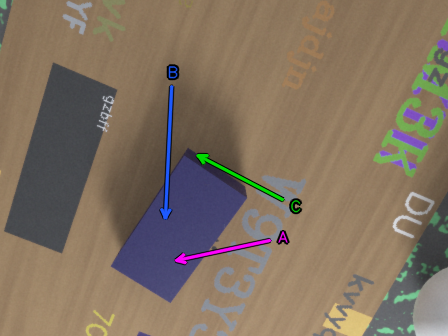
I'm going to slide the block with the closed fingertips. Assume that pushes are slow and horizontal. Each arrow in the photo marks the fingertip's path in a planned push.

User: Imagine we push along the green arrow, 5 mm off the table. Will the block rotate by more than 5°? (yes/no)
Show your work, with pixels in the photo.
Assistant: The push goes from (282, 199) to (198, 155).
In the photo, it goes mostly left.
The center of mass is at (179, 225). Projected to the push's height, it's at (180, 221).
The push's line passes above the center of mass.
Pushing left, above the center of mass, turns it counterclockwise.
Answer: yes
